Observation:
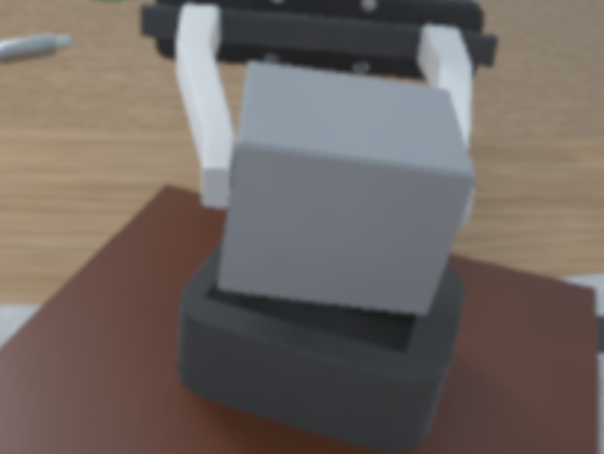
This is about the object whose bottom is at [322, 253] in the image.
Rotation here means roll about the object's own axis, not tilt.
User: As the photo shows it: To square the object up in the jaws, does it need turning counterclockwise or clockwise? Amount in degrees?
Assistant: 0°

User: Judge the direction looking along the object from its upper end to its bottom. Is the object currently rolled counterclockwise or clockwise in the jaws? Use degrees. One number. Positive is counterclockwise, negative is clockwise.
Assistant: 0
